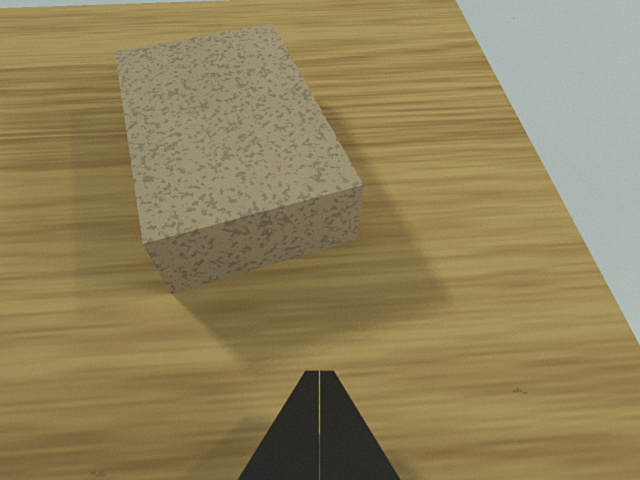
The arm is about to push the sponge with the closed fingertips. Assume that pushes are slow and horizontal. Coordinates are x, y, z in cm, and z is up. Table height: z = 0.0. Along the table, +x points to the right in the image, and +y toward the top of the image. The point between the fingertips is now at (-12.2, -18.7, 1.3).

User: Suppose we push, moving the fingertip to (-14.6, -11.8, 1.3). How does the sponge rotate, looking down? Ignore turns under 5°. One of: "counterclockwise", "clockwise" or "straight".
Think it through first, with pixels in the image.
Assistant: The push goes from (319, 400) to (252, 204).
In the image, it goes mostly up.
The center of mass is at (228, 139). Projected to the push's height, it's at (229, 143).
The push's line passes through the center of mass.
Pushing up, through the center of mass, slides it with almost no turn.
Answer: straight

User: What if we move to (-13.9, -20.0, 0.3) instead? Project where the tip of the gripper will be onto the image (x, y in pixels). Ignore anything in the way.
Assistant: (254, 459)

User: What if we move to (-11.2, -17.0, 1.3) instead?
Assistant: (353, 340)

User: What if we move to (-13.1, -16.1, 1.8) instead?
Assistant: (286, 304)
